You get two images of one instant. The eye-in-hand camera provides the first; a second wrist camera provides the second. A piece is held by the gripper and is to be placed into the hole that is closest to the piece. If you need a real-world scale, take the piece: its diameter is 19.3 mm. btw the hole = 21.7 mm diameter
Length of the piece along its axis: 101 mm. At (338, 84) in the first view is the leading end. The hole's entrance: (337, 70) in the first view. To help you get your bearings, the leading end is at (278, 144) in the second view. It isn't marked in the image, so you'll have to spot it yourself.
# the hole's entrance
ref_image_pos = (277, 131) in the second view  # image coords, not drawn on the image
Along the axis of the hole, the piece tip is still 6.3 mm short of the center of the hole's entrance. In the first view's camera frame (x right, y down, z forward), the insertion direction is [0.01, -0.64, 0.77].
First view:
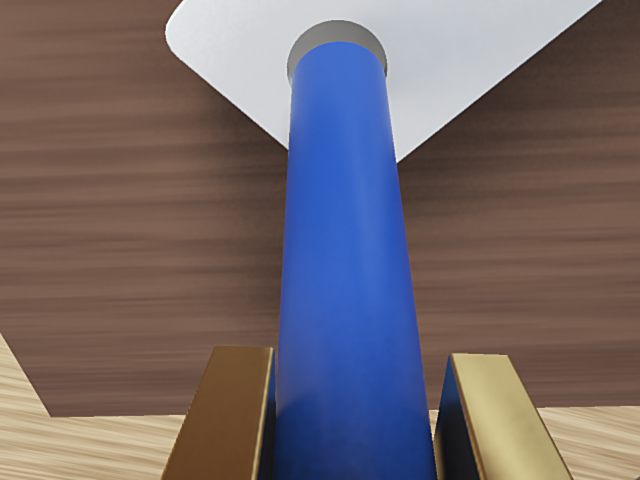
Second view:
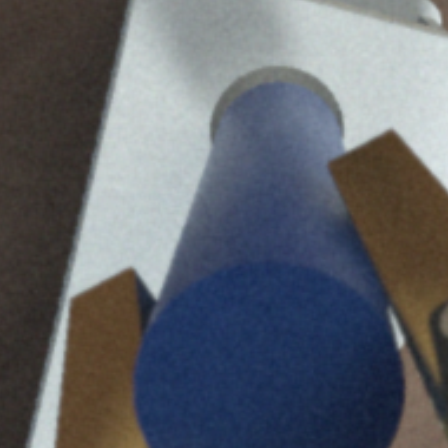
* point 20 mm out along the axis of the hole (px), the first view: (338, 114)
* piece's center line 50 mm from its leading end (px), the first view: (346, 277)
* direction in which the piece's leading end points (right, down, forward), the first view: [0.00, -0.76, 0.65]
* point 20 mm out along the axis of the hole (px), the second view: (289, 174)
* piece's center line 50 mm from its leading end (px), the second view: (276, 221)
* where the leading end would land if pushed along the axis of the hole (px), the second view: (275, 131)
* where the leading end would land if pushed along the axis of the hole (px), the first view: (338, 71)
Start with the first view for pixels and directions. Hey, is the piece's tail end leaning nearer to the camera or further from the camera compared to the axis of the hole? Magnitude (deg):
further, 10°
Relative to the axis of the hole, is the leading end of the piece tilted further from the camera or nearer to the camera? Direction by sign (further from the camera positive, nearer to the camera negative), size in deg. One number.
-10
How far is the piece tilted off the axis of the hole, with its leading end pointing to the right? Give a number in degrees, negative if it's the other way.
0
